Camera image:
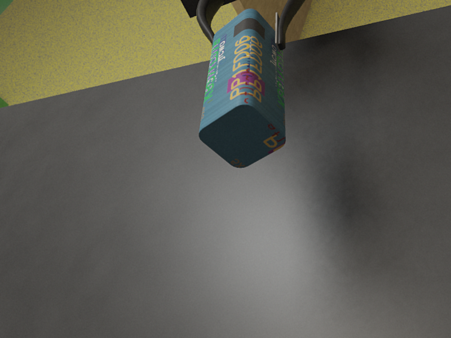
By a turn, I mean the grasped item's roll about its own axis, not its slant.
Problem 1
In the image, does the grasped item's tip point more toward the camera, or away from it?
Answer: toward
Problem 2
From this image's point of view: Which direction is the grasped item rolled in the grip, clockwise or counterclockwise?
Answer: counterclockwise
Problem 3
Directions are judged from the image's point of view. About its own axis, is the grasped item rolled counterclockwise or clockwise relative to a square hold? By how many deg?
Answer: 18 degrees counterclockwise
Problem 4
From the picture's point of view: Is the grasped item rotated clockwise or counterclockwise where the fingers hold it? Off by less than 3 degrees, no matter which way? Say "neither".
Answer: counterclockwise
